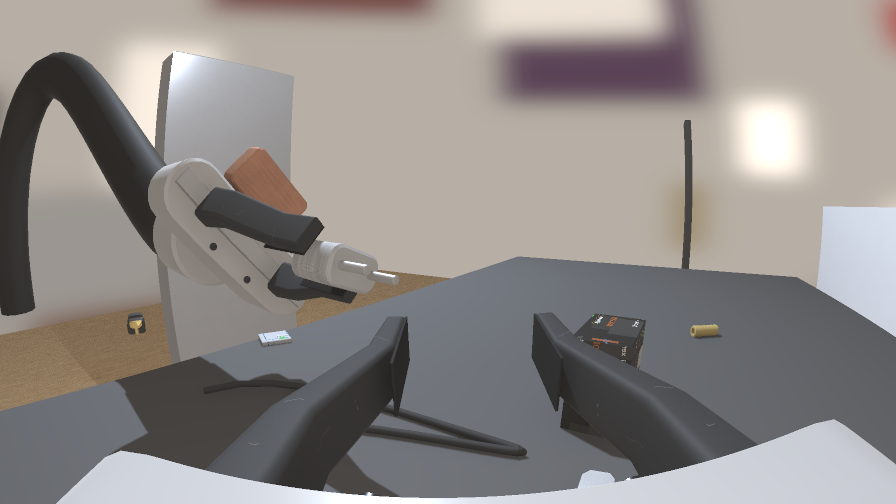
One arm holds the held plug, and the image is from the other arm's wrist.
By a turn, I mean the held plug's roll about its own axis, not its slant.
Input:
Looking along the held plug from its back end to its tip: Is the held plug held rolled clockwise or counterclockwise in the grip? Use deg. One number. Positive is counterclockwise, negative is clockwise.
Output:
-24
